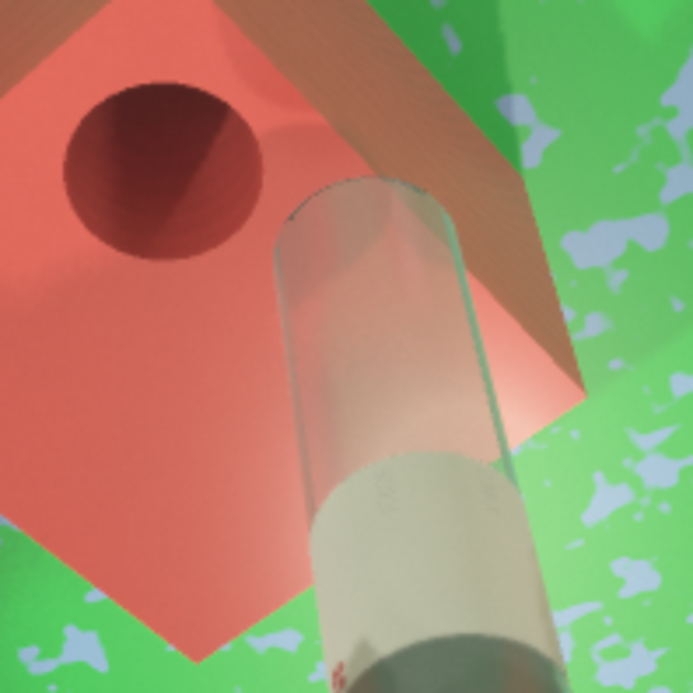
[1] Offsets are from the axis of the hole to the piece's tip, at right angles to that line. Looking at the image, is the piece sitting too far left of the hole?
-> No
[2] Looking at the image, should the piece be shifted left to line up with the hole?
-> Yes
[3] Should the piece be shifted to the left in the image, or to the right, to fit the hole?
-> It should be shifted to the left.
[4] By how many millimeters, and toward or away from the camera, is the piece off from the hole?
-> 1.7 mm away from the camera.
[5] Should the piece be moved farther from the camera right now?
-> No
